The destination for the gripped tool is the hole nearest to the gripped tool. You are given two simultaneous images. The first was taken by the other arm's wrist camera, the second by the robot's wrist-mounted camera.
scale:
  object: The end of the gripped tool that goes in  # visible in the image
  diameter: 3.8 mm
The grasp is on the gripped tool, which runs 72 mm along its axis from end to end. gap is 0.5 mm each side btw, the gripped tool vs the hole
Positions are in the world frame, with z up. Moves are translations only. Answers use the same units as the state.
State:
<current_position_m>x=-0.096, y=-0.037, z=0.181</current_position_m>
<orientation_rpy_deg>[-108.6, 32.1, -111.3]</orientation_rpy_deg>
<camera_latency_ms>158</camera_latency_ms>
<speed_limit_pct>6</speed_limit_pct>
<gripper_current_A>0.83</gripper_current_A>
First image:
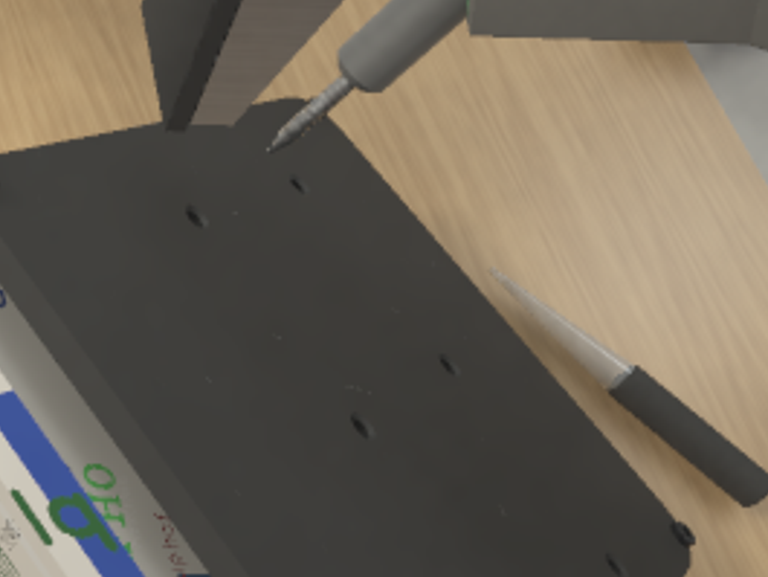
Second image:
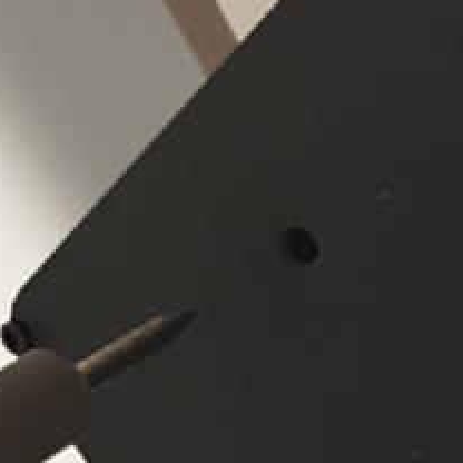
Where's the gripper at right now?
x=-0.096, y=-0.037, z=0.181
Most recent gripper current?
0.83 A
